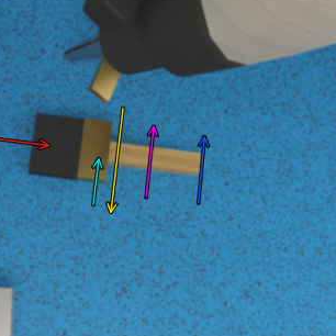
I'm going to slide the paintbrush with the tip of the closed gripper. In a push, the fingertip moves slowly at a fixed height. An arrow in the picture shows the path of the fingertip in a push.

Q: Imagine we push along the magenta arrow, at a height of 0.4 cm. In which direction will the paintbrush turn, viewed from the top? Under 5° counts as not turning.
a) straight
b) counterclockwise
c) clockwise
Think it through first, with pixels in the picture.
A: The push goes from [146, 197] to [153, 126].
In the picture, it goes mostly up.
The center of mass is at [99, 152].
The push's line passes right of the center of mass.
Pushing up, right of the center of mass, turns it counterclockwise.
Answer: b
